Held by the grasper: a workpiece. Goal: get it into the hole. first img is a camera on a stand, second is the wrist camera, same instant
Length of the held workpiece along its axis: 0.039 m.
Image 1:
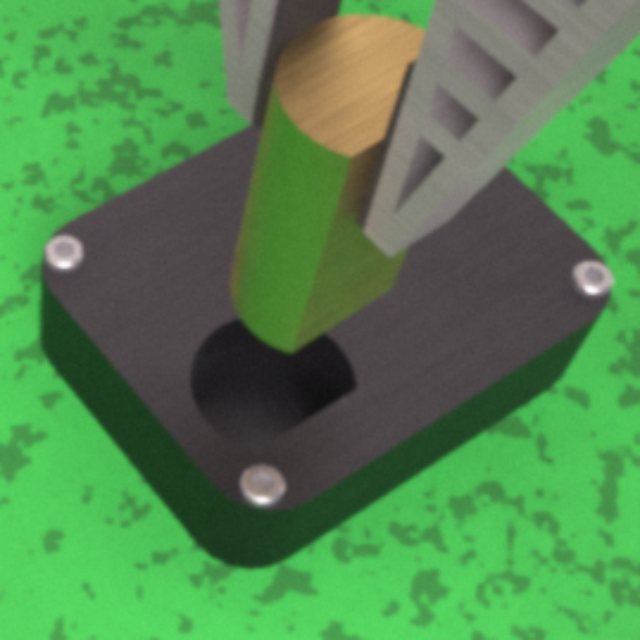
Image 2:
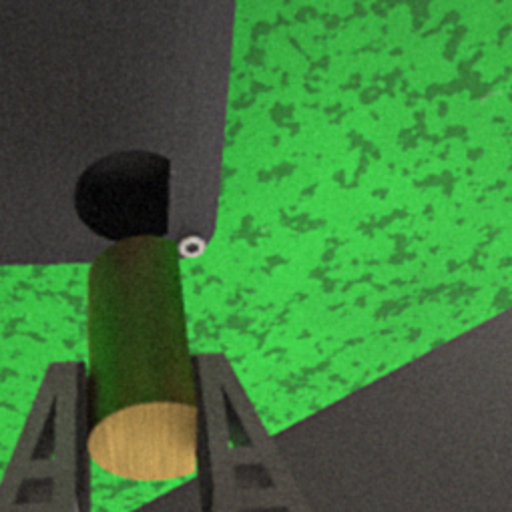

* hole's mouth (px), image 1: (273, 382)
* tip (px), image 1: (311, 289)
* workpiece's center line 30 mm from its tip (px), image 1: (357, 138)
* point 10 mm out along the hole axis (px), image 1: (284, 345)
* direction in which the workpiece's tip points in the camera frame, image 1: [-0.02, 0.48, 0.87]
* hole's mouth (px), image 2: (132, 199)
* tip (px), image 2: (144, 279)
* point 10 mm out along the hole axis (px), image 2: (134, 229)
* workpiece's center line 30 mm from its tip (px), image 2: (153, 402)
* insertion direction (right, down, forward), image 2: [-0.07, -0.75, 0.66]
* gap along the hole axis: 25.1 mm
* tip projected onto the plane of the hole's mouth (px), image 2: (138, 197)
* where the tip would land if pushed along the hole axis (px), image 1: (280, 387)
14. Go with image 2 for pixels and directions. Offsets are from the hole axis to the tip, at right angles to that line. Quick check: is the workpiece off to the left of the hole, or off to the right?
It's off to the right.
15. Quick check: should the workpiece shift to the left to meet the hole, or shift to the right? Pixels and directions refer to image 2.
It should shift to the left.
